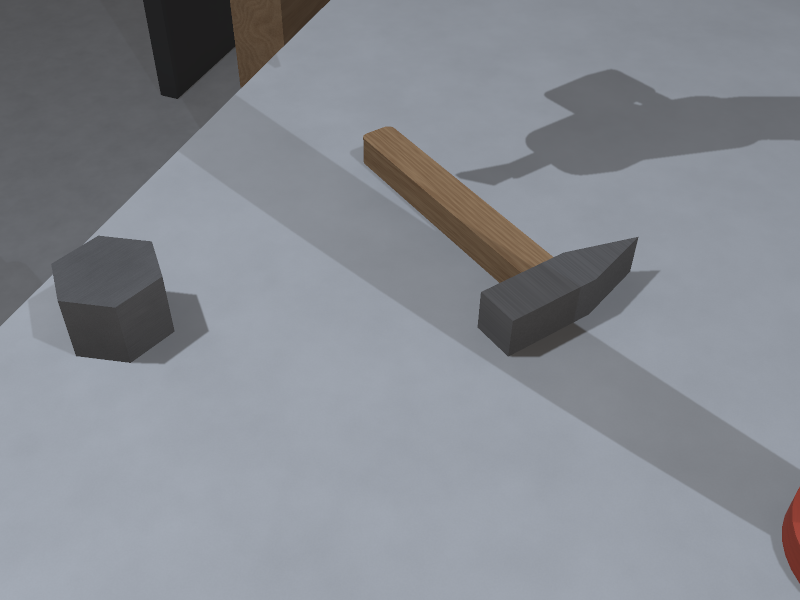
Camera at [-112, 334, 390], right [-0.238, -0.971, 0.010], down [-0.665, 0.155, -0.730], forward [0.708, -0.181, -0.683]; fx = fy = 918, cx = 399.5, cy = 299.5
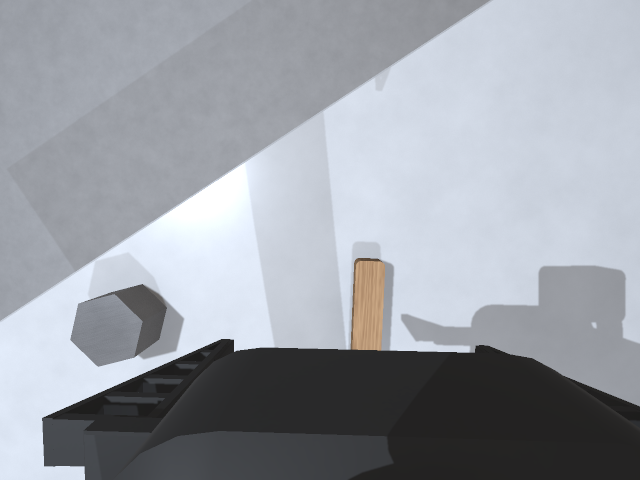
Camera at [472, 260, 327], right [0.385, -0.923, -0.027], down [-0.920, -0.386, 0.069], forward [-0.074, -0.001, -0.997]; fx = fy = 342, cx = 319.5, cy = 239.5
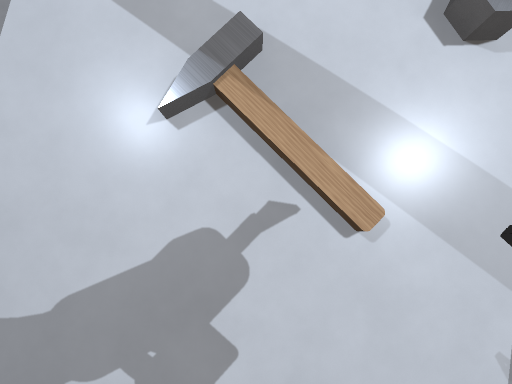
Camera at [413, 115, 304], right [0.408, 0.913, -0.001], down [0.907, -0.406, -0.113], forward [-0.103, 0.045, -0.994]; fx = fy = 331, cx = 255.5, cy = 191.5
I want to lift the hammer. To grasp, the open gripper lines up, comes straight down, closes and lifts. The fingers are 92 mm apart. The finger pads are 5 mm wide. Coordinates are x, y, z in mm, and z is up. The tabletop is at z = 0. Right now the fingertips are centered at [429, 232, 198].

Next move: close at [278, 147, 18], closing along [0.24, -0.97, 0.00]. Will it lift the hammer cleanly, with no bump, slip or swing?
Yes.

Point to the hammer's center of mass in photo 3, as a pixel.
[224, 72]
